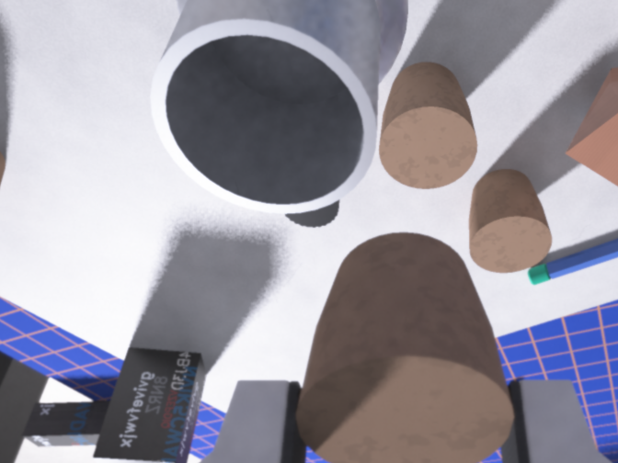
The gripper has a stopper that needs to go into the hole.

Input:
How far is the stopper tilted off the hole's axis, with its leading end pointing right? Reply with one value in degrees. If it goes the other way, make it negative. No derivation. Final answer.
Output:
1
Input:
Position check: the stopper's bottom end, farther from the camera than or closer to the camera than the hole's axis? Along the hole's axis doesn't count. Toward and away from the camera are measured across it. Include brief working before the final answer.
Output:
Leading end at (402, 286), hole at (267, 132)
Gap along the axis ≈ 10.4 mm
Pushed straight in, it lands at (402, 246)
Its miss has a component of 98.5 px farther from the camera
Scale that way ≈ 4.18 px/mm
Offset = 98.5 / 4.18 = 23.6 mm
So: Farther
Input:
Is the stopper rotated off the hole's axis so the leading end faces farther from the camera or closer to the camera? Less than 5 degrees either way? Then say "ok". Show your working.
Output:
Leading end at (402, 286)
30 mm back along its center line: (404, 416)
If it were straight, that would be at (404, 430)
The difference has a component of 13.0 px closer to the camera
At about 2.86 px/mm, that's 13.0 / 2.86 = 4.5 mm
Its back end leans asin(4.5 / 30) = 9° that way, so its leading end points farther from the camera
So: Farther
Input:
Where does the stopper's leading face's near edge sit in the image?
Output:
(413, 232)
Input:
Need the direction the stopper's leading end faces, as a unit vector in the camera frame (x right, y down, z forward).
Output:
[0.00, -0.72, 0.69]
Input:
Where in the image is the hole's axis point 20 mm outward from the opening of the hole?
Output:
(248, 218)
